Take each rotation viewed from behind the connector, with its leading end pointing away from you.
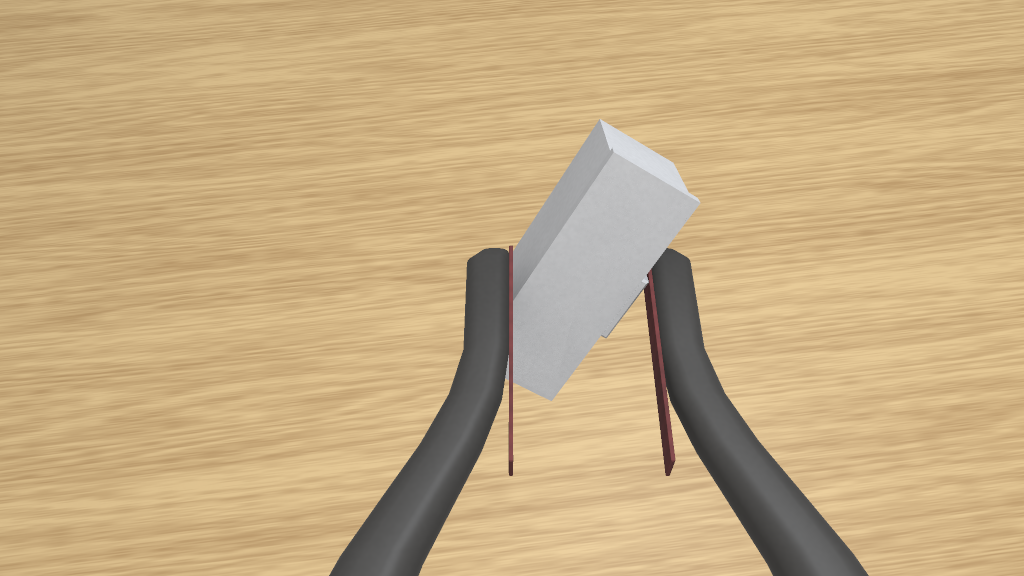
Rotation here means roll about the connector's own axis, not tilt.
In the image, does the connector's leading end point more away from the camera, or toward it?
away
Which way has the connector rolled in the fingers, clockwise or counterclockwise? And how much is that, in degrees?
31° clockwise
